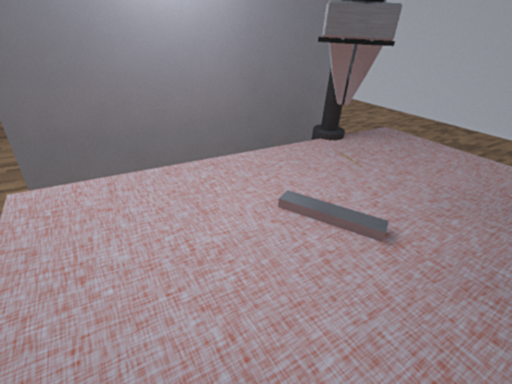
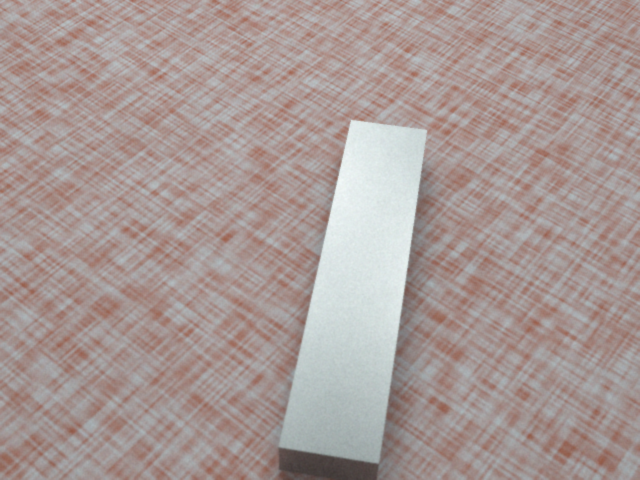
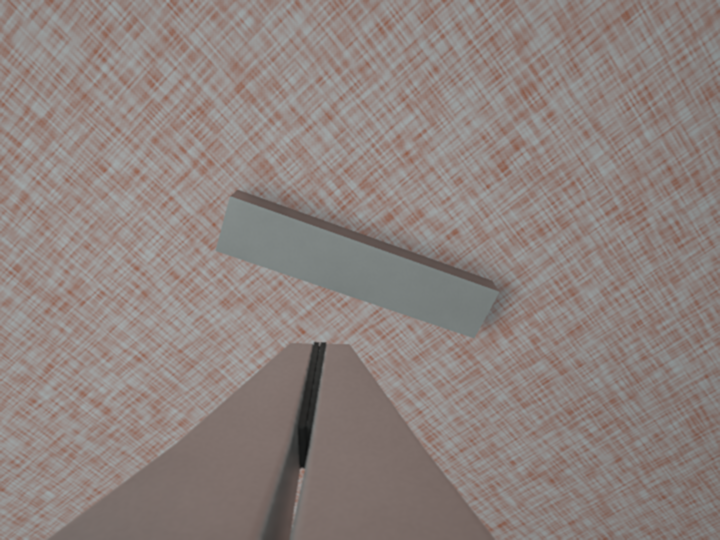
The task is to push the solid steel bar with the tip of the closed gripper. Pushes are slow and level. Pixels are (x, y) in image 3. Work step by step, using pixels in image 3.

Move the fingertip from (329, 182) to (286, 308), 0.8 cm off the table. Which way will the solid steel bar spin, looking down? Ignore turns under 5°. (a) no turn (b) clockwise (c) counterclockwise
Center of mass: (359, 266)
Looking along the push, its line passes 3.3 cm right of the center of mass.
Pushing on the right turns it counterclockwise.
Answer: c
